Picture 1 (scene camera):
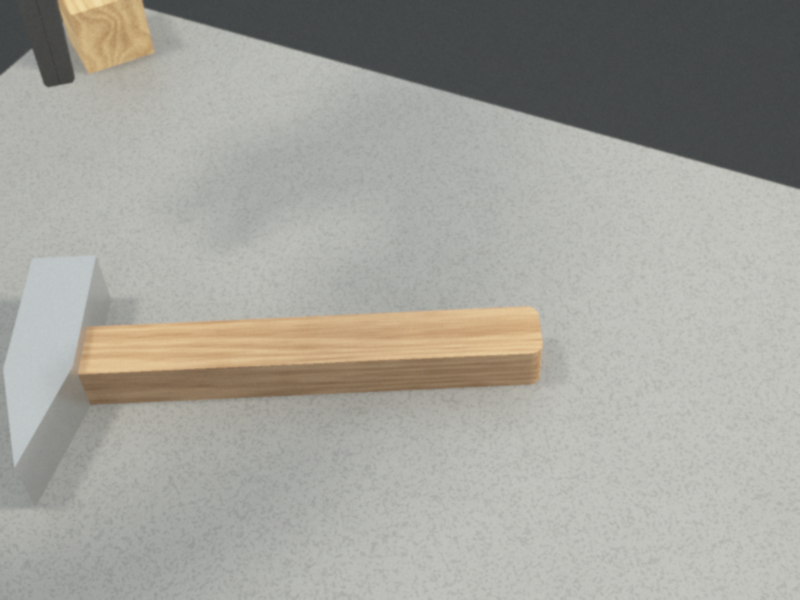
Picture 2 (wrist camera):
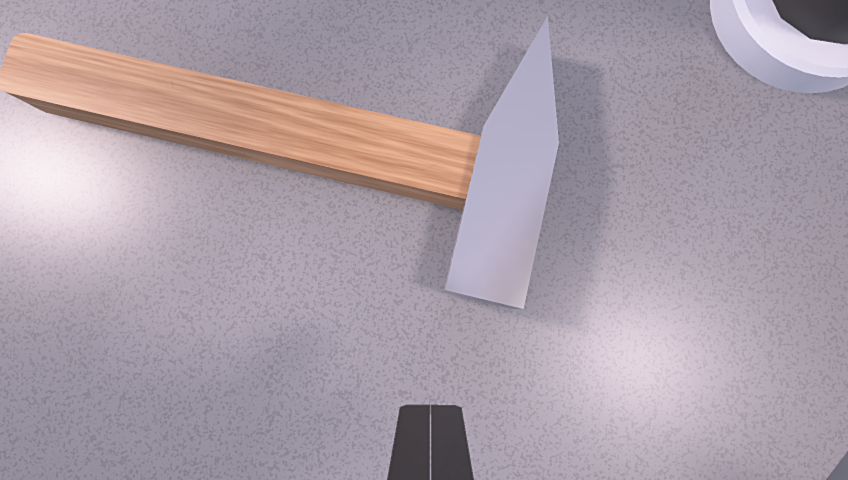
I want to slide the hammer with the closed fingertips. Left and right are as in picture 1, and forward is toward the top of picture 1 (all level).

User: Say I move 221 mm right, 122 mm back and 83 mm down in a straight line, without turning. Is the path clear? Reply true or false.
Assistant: true
